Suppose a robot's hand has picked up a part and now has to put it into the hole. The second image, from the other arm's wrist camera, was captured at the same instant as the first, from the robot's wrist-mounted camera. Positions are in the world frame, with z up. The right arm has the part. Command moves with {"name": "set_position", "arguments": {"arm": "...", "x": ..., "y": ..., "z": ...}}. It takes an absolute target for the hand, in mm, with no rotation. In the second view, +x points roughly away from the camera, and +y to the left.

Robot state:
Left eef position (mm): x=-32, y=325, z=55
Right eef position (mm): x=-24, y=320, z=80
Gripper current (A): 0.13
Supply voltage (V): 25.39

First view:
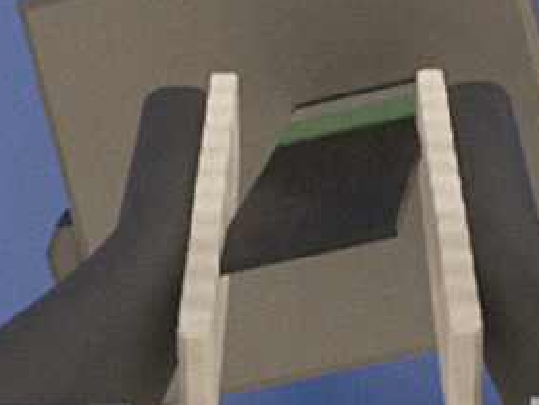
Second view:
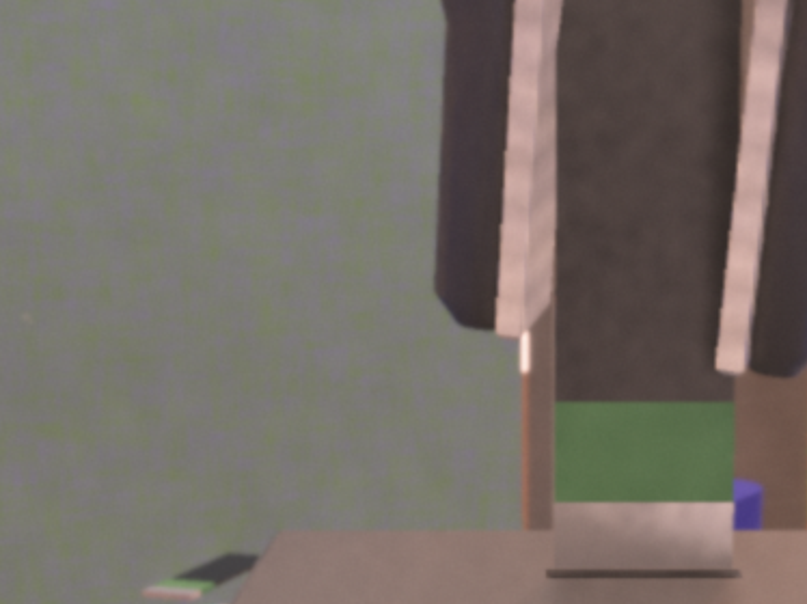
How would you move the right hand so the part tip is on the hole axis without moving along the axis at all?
{"name": "set_position", "arguments": {"arm": "right", "x": -24, "y": 320, "z": 80}}
